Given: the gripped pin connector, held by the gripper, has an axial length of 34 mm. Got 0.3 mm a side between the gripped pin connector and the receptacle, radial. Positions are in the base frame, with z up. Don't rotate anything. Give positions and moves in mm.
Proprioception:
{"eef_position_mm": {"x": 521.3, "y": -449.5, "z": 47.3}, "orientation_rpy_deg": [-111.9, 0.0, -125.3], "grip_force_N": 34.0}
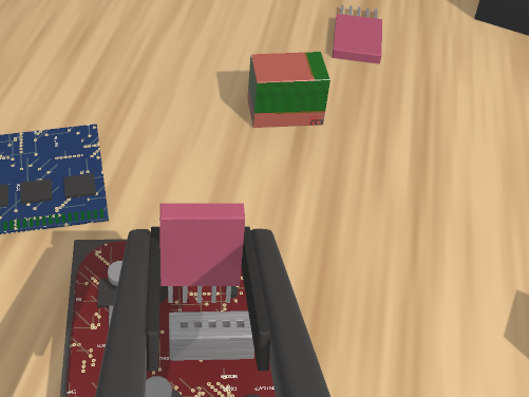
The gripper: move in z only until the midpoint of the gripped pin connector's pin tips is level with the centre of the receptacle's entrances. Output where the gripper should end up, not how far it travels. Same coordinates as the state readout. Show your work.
Now at {"x": 521.3, "y": -449.5, "z": 47.3}
Move by {"x": 0.0, "y": 0.0, "z": -7.5}
x: 521.3 + 0.0 = 521.3
y: -449.5 + 0.0 = -449.5
z: 47.3 - 7.5 = 39.8
Final answer: {"x": 521.3, "y": -449.5, "z": 39.8}

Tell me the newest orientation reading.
[-111.9, 0.0, -125.3]

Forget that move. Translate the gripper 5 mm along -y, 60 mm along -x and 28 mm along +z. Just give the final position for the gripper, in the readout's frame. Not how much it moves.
{"x": 461.3, "y": -454.5, "z": 75.3}
